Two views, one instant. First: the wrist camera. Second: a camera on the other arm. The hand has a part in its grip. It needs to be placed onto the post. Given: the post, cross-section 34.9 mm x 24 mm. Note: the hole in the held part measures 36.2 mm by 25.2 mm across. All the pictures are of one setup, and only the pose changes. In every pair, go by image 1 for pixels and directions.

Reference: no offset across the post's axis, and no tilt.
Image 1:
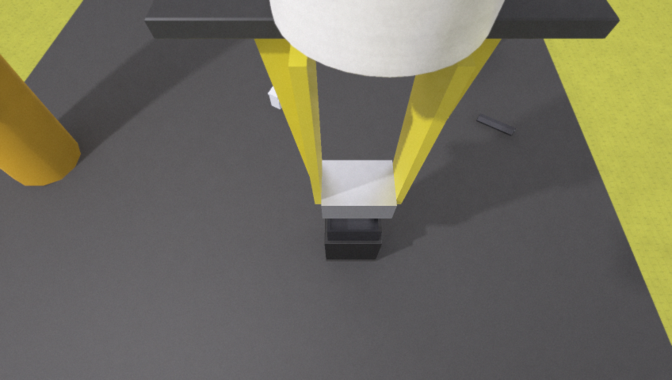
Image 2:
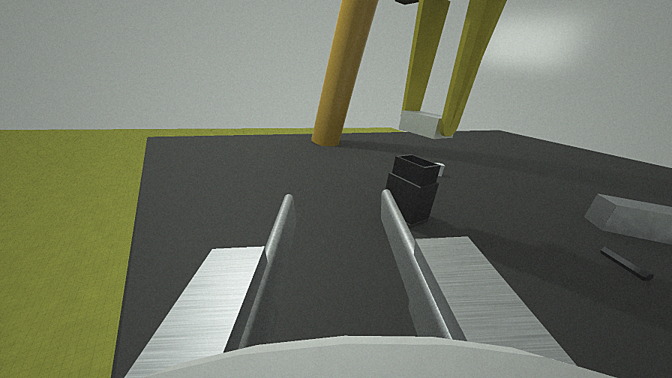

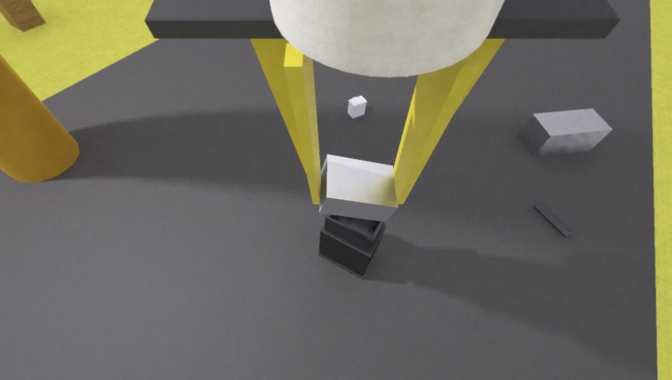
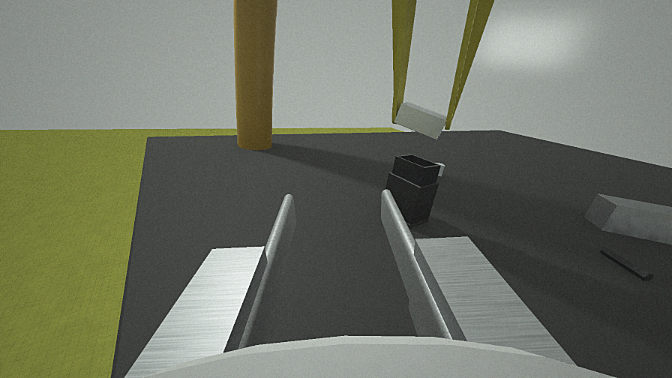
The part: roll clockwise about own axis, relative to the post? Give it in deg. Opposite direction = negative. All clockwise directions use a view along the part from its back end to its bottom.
-29
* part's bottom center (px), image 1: (352, 196)

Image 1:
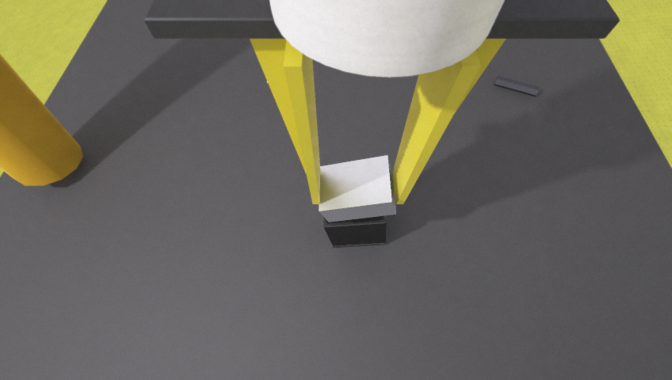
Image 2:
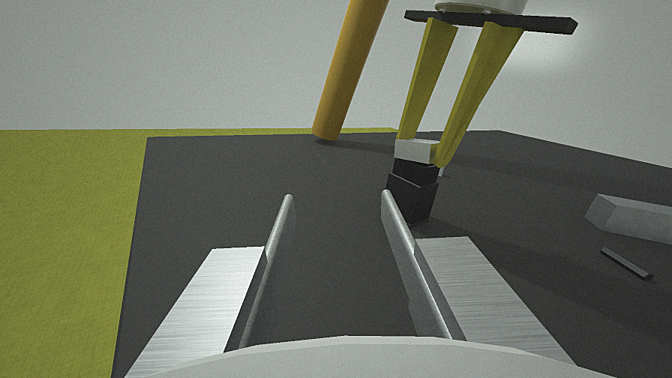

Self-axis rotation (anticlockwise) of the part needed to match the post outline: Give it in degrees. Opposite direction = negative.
1
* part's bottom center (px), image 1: (360, 196)

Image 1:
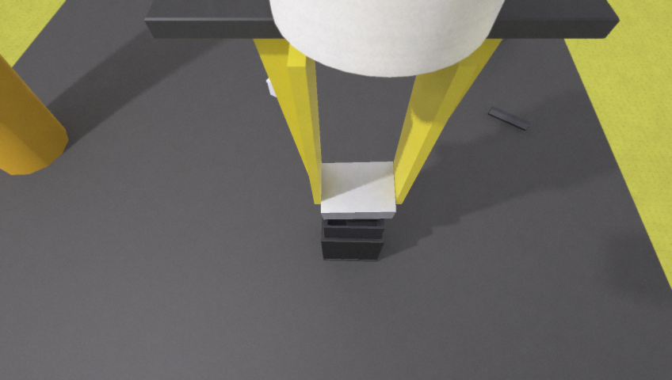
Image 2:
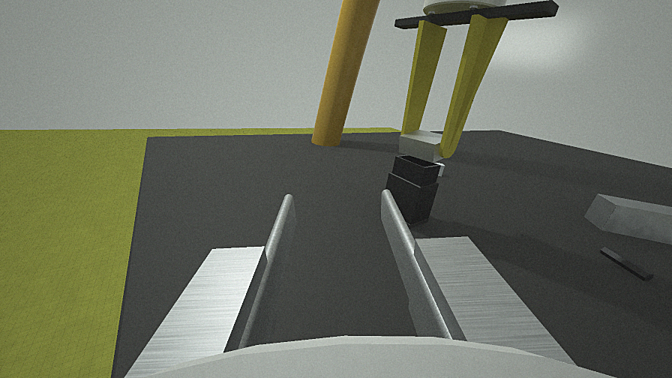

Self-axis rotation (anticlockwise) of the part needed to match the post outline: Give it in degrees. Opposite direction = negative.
-1
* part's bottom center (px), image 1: (357, 195)
